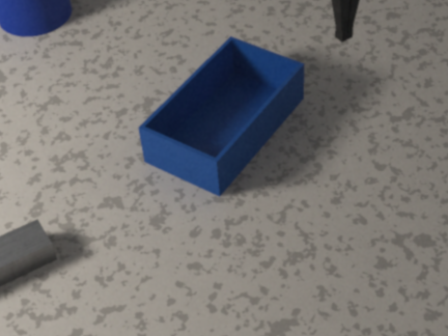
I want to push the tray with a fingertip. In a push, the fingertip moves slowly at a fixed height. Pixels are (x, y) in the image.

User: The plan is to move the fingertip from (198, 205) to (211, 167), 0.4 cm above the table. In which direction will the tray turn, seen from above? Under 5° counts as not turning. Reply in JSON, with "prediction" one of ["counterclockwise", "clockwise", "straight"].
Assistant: {"prediction": "straight"}
